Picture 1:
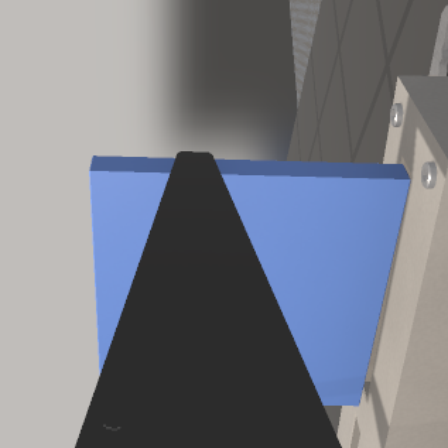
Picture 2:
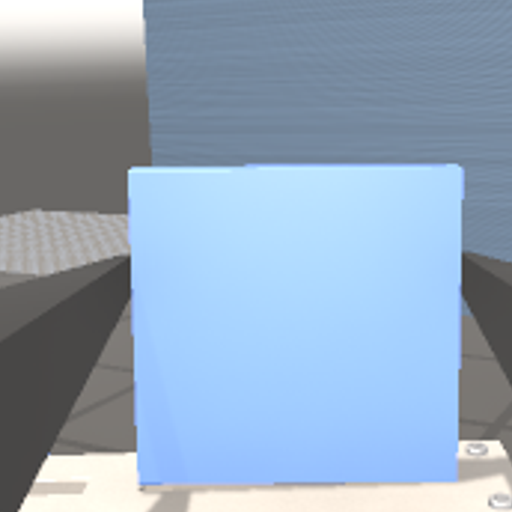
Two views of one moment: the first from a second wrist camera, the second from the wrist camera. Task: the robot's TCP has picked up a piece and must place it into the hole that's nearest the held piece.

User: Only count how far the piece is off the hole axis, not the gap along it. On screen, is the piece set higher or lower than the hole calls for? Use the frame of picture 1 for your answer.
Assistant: lower
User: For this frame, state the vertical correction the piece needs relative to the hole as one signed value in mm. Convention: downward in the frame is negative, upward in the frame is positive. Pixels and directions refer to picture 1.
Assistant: +1 mm
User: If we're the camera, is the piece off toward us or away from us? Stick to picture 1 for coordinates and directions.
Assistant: toward us
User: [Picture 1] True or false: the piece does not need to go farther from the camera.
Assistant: False
